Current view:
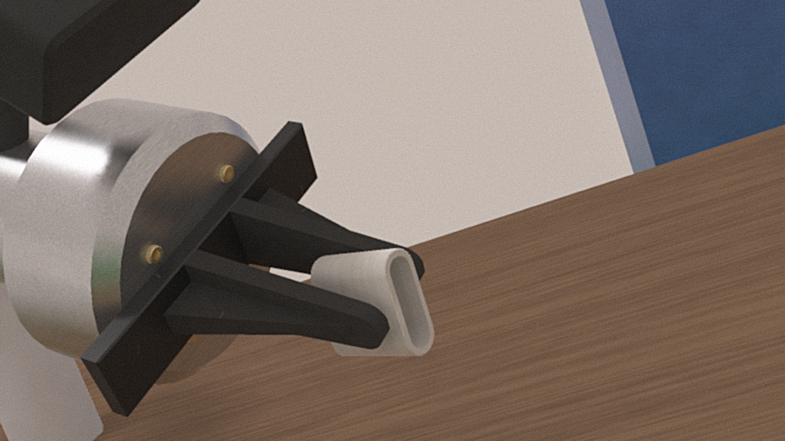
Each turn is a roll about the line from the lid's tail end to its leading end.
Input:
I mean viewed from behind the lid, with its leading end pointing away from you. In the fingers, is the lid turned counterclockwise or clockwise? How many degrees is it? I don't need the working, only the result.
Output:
counterclockwise, 21 degrees
